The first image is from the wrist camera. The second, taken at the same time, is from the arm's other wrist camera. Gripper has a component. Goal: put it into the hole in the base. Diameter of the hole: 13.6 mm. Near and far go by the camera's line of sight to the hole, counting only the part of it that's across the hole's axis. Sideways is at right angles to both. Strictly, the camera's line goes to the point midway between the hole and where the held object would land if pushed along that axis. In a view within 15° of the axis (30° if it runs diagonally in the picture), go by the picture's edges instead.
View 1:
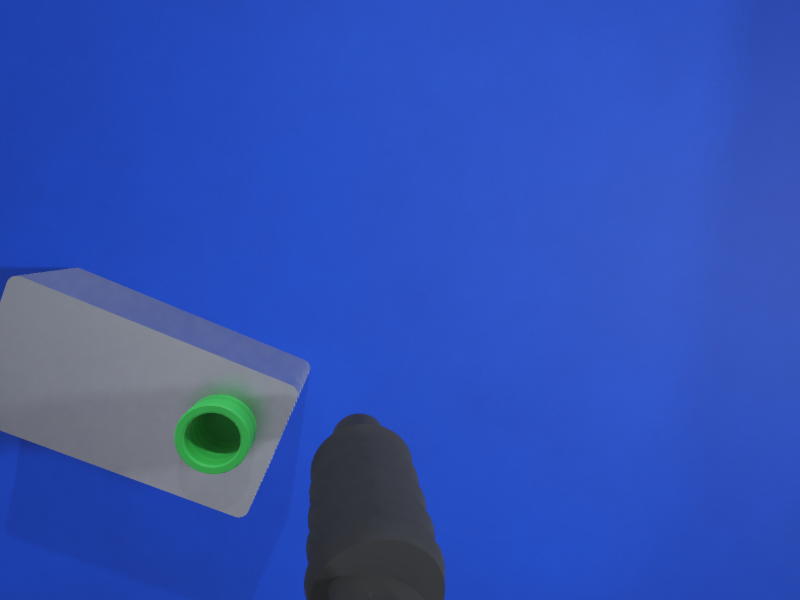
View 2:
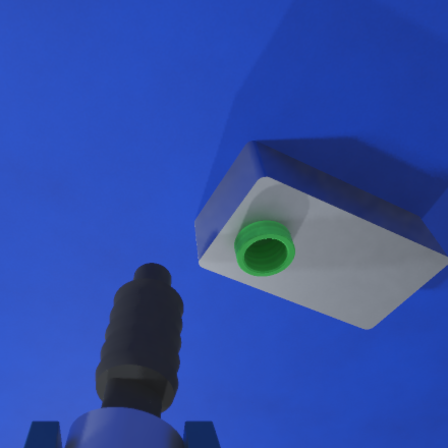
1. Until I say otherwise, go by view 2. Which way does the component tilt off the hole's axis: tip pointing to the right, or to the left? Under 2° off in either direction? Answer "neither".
right
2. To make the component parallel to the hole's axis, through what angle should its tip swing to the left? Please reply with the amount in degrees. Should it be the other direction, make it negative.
5
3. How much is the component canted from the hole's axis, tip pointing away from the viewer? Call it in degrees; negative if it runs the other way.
6
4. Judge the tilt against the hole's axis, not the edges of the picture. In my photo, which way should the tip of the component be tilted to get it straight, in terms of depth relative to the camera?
Toward the camera
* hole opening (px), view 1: (211, 440)
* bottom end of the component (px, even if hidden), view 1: (358, 436)
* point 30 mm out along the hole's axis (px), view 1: (156, 511)
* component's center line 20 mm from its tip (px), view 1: (364, 487)
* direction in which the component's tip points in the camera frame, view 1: [-0.15, -0.22, 0.96]
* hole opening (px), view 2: (266, 256)
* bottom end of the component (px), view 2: (152, 277)
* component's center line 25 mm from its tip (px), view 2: (144, 332)
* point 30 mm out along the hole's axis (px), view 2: (285, 326)
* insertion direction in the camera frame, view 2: [0.05, -0.65, 0.76]
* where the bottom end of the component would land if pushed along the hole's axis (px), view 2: (152, 261)
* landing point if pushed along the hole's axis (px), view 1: (359, 422)
